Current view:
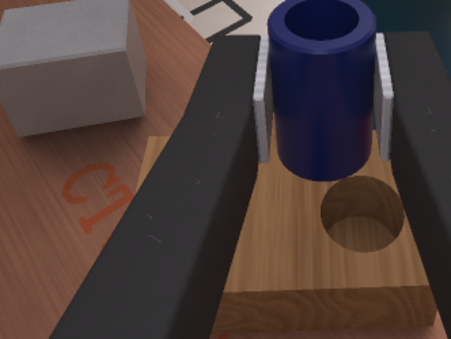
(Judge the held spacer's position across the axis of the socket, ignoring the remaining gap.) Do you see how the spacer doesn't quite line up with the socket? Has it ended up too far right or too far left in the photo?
It's ended up too far left.
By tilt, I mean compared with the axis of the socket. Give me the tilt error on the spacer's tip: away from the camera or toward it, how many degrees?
Toward the camera, 7.0°
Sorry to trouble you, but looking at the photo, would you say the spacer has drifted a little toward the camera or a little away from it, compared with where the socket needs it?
toward
